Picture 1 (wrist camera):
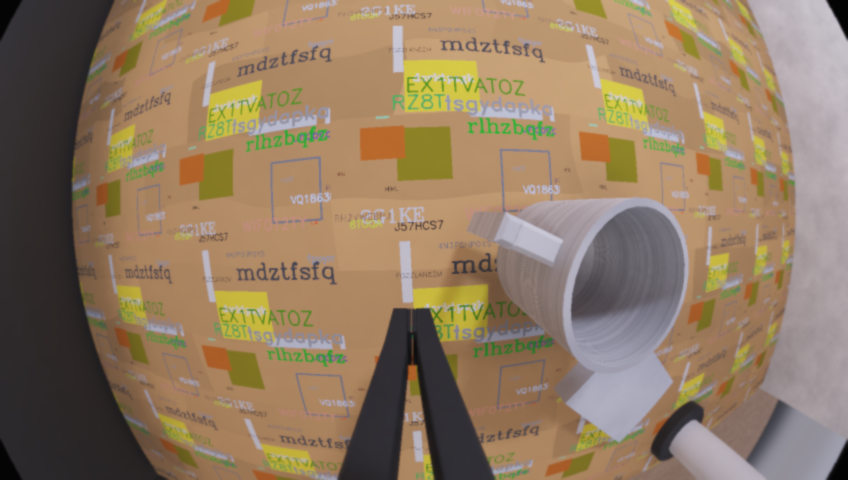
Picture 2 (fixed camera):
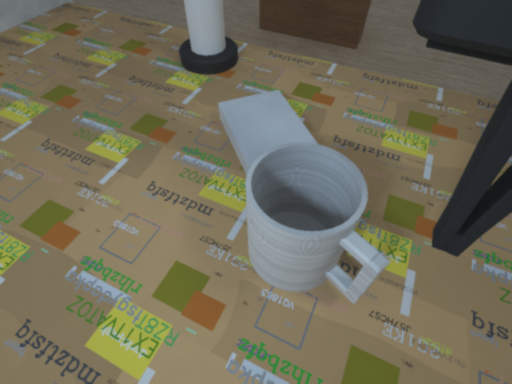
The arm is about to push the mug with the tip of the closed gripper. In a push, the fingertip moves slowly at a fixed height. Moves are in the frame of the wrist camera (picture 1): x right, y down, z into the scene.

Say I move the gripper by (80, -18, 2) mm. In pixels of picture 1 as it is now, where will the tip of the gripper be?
(580, 280)

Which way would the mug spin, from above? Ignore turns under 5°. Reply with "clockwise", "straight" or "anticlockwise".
straight
